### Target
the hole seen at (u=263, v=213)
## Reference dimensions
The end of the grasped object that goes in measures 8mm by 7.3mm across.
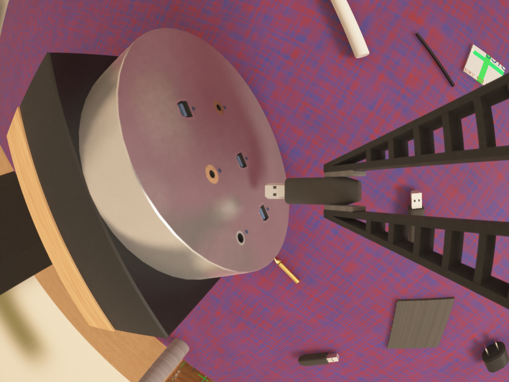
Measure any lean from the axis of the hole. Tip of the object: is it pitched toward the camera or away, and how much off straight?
Away, 6.2°
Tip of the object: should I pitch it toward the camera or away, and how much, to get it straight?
Toward, 6.2°
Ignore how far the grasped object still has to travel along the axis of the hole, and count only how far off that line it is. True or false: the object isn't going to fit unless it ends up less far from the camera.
False
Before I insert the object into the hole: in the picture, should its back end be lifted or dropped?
Lifted
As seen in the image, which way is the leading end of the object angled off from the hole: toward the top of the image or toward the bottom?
top
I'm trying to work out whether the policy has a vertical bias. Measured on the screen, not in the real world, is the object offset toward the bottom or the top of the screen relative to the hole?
Top
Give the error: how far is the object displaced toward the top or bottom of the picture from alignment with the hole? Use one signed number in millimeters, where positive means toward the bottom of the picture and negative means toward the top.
-10.7 mm
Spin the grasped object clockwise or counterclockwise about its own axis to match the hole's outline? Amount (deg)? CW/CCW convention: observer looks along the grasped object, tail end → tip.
Unclear from this view: somewhere between 4.0° clockwise and 26.0° counterclockwise. A closer look or another angle would help.
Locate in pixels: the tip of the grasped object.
(268, 191)
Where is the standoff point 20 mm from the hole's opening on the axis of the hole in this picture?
(296, 203)
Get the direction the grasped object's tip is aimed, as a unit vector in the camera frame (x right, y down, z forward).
[-0.84, 0.00, 0.54]
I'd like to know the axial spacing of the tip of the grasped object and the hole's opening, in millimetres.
10.3 mm
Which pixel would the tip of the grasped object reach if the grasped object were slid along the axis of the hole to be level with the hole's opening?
(251, 196)
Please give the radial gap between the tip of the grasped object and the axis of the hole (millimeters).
13.4 mm
